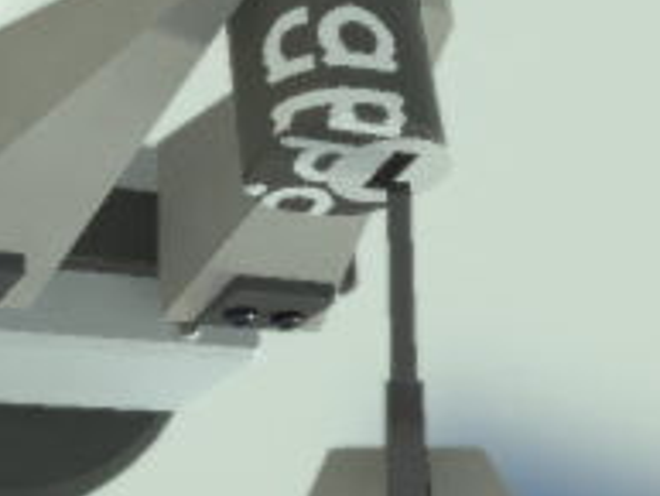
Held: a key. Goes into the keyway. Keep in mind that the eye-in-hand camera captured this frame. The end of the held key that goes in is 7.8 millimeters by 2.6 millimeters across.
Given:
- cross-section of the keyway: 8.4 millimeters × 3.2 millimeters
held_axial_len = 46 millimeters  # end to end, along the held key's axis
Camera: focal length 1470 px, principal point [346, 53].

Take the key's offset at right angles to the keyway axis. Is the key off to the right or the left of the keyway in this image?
The right

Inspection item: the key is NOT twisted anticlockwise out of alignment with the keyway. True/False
False

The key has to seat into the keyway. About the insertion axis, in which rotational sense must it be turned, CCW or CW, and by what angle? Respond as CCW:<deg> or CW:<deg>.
CW:29

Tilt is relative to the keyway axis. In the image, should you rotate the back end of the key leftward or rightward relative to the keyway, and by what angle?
Rightward, 7°

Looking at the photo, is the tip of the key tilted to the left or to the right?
To the right.

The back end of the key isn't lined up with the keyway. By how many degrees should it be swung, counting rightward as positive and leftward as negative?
+7°
